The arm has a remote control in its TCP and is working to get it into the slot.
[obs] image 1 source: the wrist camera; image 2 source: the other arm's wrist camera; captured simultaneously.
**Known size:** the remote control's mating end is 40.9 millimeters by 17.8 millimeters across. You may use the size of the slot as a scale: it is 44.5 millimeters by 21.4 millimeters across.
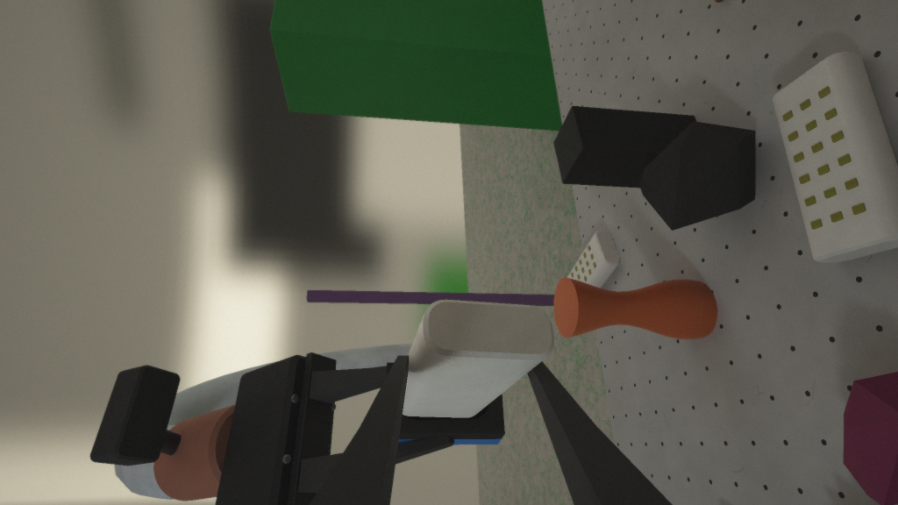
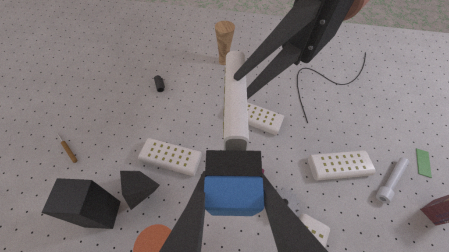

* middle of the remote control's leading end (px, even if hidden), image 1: (437, 397)
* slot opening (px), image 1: (443, 396)
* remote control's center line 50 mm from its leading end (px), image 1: (460, 368)
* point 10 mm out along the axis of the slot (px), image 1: (443, 391)
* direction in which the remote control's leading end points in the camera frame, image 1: [-0.18, 0.51, 0.84]
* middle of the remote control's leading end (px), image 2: (235, 152)
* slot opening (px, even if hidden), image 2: (232, 162)
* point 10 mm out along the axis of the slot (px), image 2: (232, 149)
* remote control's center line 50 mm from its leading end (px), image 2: (235, 101)
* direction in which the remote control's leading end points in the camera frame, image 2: [-0.03, 0.81, -0.59]
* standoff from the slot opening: 6.9 mm
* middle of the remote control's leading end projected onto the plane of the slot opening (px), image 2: (235, 161)
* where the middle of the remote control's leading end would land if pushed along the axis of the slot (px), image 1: (437, 401)
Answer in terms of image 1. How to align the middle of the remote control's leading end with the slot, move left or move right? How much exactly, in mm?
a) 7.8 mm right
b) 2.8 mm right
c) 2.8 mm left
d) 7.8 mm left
b
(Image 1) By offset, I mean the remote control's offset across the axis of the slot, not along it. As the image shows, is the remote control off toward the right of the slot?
No
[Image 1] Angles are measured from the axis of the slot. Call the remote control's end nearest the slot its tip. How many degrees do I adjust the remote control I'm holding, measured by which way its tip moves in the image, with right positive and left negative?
11°
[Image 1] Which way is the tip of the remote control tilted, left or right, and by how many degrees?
Left, 11 degrees
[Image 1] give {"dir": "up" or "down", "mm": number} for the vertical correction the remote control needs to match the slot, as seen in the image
{"dir": "up", "mm": 2.2}
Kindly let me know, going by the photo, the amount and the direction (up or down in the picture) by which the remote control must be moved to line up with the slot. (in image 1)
Up, 2.2 mm
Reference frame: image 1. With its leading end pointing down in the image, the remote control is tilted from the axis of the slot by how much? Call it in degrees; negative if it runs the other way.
0
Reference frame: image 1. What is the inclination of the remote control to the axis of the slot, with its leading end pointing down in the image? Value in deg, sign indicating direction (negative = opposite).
0
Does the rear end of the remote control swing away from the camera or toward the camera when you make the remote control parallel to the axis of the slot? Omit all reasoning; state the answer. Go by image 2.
toward
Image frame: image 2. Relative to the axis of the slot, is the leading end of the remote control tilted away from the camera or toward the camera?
toward
